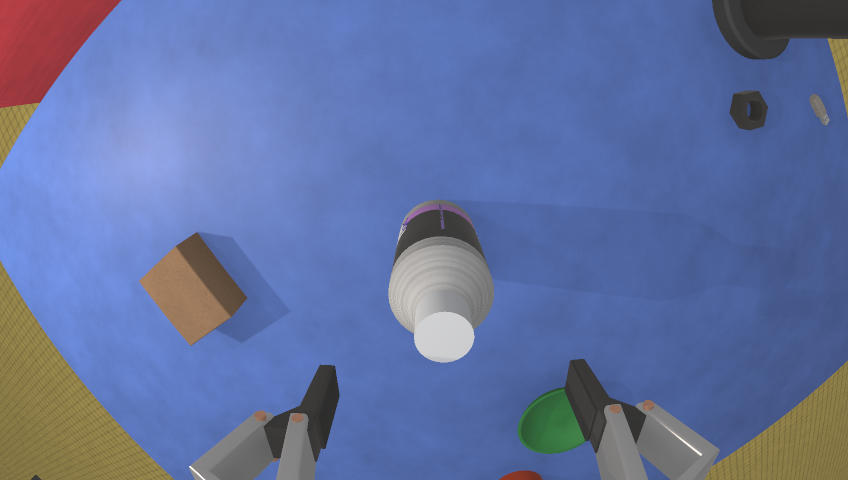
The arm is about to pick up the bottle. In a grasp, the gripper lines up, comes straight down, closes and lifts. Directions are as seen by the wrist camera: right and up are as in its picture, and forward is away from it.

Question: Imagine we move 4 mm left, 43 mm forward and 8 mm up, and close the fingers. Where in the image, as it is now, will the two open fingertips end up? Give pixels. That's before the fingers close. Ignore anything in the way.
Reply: [344, 341] and [535, 337]

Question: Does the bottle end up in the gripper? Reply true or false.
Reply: false

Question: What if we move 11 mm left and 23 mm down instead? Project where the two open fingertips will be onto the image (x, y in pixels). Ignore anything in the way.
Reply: [318, 425] and [541, 422]

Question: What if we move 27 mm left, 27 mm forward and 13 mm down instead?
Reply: [299, 384] and [499, 385]

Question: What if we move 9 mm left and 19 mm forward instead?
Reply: [328, 368] and [539, 365]

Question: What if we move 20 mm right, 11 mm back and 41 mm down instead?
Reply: [380, 472] and [604, 458]
